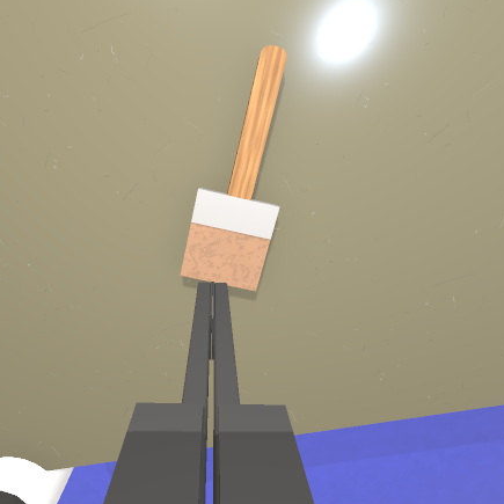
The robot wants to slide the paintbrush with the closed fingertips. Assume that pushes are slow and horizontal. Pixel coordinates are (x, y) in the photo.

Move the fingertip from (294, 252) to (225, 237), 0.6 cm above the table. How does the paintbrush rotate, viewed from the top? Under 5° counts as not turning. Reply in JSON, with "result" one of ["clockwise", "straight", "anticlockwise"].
{"result": "clockwise"}
